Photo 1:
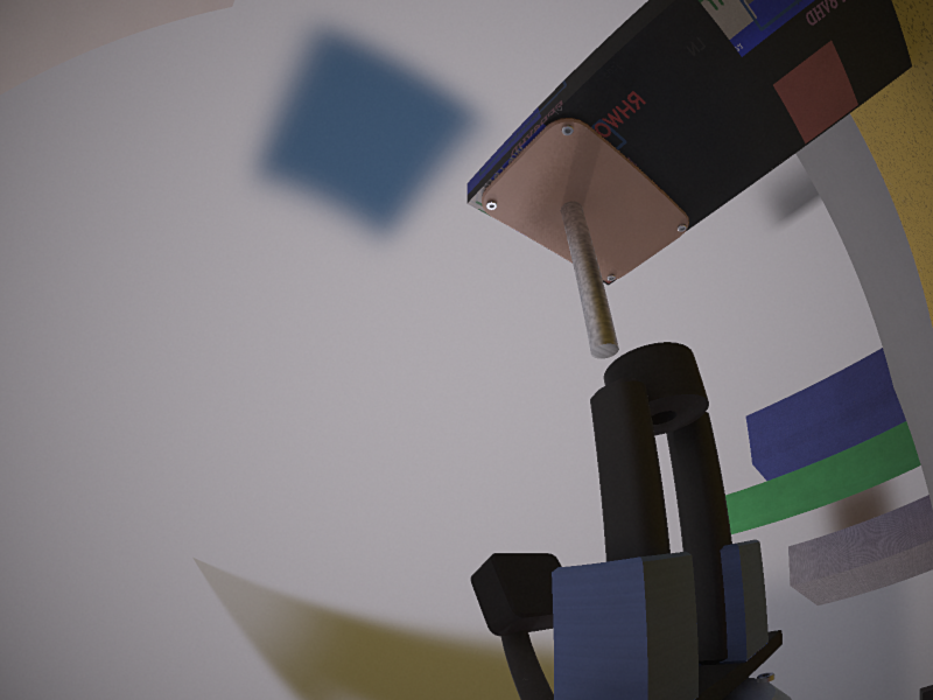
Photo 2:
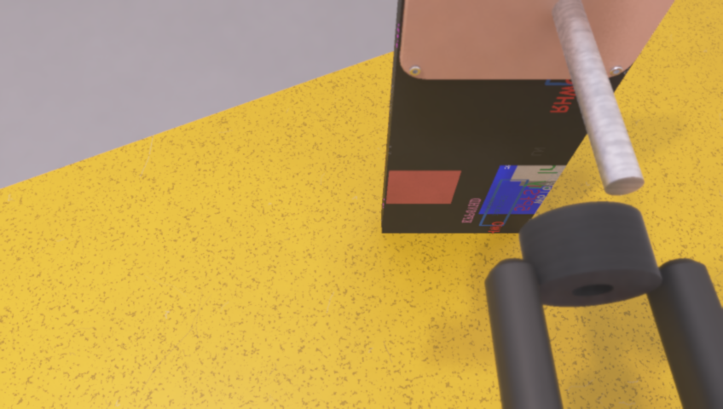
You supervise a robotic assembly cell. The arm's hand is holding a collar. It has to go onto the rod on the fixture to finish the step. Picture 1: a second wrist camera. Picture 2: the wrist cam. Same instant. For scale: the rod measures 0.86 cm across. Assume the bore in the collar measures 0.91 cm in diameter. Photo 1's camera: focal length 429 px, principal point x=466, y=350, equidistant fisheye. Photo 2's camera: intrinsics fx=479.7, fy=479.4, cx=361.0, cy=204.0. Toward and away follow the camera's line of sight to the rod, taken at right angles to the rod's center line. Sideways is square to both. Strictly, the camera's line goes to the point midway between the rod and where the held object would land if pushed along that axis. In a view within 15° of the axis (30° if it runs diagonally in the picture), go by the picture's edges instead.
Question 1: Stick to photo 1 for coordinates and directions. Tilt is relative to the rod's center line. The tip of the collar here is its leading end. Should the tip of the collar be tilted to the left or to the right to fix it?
The tip should be tilted to the right.
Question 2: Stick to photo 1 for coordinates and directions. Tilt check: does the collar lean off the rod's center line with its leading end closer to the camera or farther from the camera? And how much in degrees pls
farther, 1.2°
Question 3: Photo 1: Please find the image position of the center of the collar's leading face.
x=649, y=368
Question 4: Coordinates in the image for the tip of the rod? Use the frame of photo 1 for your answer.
x=605, y=351
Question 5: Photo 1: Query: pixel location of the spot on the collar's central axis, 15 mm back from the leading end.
x=661, y=414
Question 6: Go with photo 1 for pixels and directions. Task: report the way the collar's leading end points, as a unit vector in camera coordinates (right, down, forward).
[-0.03, -0.83, 0.55]
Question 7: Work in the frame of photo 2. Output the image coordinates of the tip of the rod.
x=624, y=186
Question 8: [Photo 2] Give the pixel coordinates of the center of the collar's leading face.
x=577, y=227
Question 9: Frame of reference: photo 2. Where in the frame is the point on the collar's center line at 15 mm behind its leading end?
x=591, y=286
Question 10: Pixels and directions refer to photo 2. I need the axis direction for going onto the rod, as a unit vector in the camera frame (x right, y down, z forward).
[0.00, -0.87, 0.50]
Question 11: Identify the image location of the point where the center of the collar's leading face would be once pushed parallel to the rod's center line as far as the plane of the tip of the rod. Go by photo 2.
x=571, y=203
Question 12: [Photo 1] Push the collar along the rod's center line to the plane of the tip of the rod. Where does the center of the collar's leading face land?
x=644, y=348
